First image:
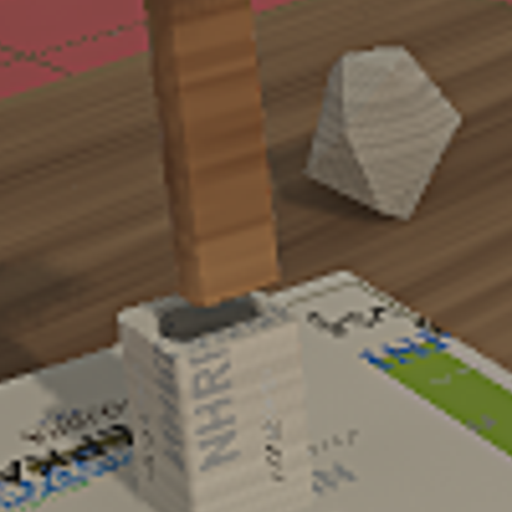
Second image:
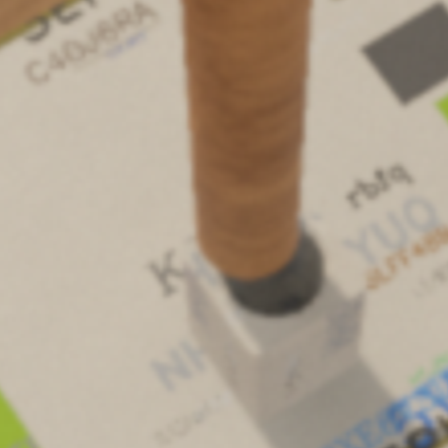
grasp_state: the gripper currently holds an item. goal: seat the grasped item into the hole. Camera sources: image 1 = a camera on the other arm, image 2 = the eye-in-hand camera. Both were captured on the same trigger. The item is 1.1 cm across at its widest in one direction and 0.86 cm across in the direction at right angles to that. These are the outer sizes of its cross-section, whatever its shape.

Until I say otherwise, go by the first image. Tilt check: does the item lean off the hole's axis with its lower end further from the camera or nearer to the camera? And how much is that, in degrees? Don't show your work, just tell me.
0°
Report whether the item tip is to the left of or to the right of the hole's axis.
Right
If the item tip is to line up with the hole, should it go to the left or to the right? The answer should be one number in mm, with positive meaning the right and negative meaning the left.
-3
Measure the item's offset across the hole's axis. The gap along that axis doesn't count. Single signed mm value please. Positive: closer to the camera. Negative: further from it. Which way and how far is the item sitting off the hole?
2
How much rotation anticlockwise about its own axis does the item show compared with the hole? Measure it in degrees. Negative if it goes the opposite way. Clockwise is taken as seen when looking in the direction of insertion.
-1
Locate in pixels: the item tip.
(229, 289)
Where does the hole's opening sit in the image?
(208, 316)
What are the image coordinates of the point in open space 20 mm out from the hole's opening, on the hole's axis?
(191, 148)
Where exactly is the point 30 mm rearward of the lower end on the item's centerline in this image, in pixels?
(200, 29)
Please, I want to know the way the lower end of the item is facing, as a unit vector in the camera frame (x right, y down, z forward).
[0.04, 0.94, 0.34]
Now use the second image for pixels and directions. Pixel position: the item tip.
(247, 233)
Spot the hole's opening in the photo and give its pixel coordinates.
(274, 267)
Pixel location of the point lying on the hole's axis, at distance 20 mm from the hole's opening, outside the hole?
(274, 185)
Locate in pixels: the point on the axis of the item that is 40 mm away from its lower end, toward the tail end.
(246, 36)
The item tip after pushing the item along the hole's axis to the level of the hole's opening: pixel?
(247, 248)
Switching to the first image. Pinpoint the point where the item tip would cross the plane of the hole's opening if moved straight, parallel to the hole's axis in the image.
(232, 323)
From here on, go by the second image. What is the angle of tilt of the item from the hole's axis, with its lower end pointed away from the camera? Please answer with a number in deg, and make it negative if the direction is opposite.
0
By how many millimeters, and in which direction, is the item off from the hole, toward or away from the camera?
2 mm away from the camera
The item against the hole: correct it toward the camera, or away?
toward the camera
